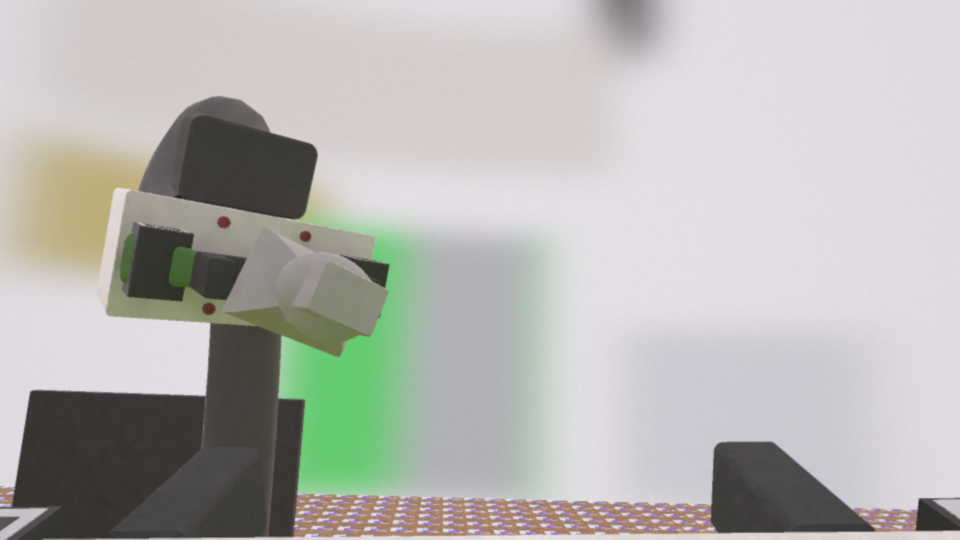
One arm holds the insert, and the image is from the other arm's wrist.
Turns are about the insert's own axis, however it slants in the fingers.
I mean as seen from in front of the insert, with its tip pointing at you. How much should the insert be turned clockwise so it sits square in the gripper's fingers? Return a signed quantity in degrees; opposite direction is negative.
-18
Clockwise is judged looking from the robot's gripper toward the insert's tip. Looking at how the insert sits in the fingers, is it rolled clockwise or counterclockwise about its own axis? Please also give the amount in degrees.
Counterclockwise, 18°
